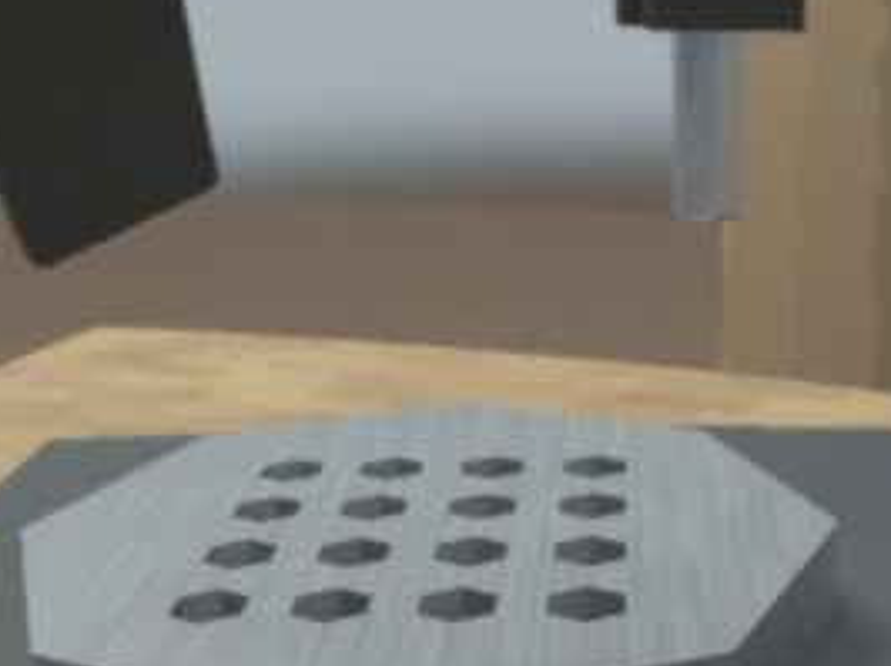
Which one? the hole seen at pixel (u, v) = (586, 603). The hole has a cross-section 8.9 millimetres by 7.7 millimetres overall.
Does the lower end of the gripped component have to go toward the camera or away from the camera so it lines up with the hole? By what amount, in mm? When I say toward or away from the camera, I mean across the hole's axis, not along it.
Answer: 33 mm toward
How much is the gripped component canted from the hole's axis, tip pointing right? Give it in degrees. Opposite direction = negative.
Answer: 0
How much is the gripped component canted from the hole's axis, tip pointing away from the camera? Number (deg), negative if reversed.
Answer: 0
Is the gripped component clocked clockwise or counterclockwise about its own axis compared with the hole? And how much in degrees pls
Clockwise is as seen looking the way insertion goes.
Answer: 12° counterclockwise
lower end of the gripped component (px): (708, 216)
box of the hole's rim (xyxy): [546, 586, 626, 621]
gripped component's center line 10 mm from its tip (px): (708, 128)
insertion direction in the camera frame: [0.02, 0.89, 0.46]
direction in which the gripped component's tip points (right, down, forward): [0.02, 0.89, 0.46]
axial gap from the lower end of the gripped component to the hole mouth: 32 mm
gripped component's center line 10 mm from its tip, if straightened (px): (708, 128)
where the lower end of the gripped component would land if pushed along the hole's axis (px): (705, 489)
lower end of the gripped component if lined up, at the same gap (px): (581, 276)
